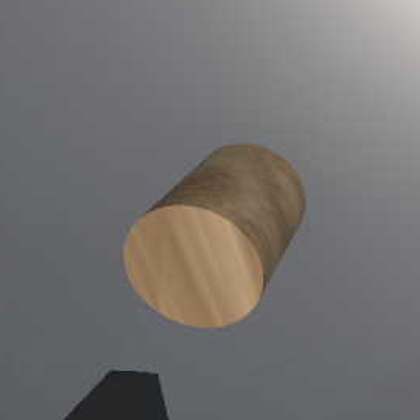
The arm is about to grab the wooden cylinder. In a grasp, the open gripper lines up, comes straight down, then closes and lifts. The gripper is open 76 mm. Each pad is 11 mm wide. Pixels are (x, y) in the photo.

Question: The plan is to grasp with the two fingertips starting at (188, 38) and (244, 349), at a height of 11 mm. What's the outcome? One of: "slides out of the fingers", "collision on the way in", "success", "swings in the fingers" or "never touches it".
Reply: success
